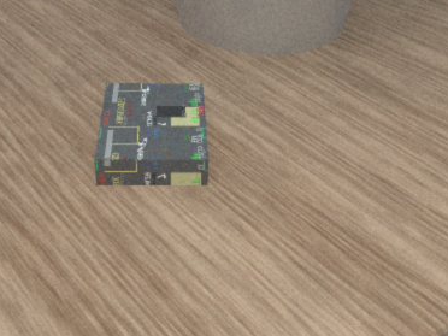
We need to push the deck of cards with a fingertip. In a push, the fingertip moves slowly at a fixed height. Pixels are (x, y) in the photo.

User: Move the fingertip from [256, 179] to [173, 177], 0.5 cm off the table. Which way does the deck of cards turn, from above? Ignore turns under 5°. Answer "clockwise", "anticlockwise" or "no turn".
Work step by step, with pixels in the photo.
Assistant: In the photo, it goes mostly left.
The center of mass is at [153, 130]. Projected to the push's height, it's at [153, 135].
The push's line passes below the center of mass.
Pushing left, below the center of mass, turns it clockwise.
Answer: clockwise
